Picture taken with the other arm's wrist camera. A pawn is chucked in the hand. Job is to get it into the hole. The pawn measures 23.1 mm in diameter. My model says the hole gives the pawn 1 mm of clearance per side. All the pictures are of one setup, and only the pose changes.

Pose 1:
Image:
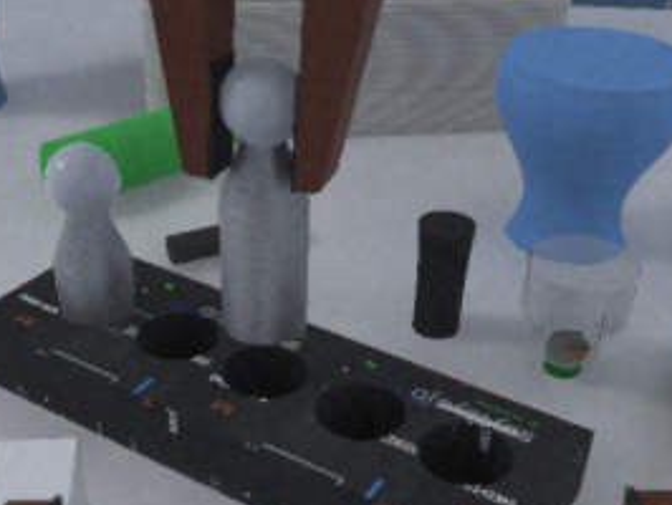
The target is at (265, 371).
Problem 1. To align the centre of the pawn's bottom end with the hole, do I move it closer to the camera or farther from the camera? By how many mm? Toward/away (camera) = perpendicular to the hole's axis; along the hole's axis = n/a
0 mm

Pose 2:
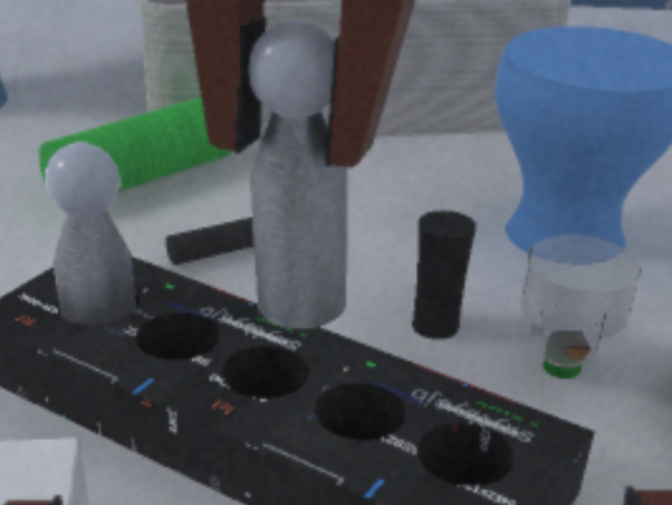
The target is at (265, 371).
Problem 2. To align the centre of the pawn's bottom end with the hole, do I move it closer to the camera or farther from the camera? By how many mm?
9 mm farther

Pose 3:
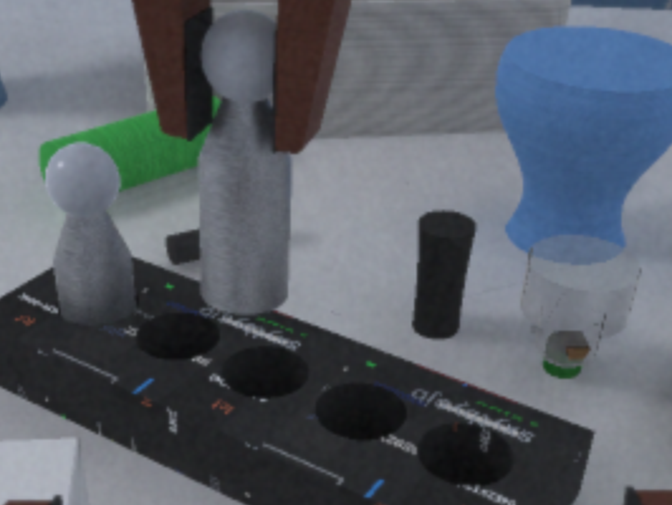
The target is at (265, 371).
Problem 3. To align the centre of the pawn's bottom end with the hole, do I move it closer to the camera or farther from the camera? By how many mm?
1 mm farther

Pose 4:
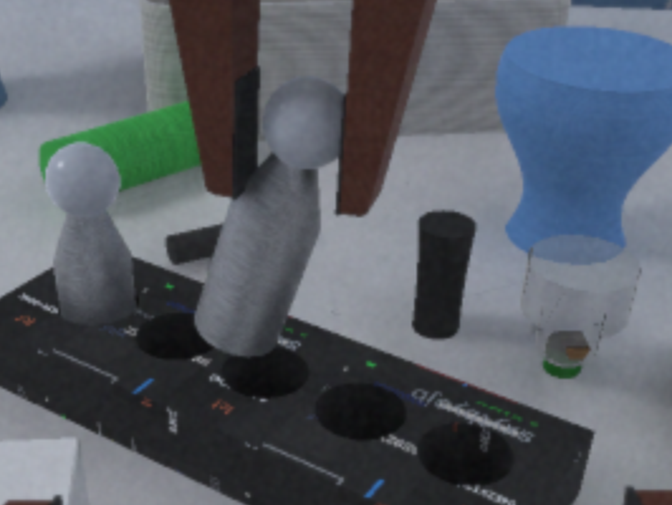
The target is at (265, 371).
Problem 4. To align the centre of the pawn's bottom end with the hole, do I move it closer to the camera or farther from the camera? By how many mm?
6 mm farther

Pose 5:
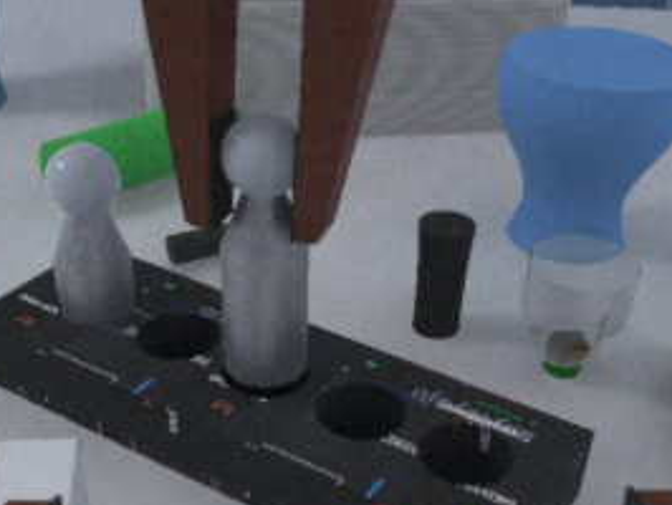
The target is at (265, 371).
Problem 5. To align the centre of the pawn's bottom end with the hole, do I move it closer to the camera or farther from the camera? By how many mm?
1 mm farther
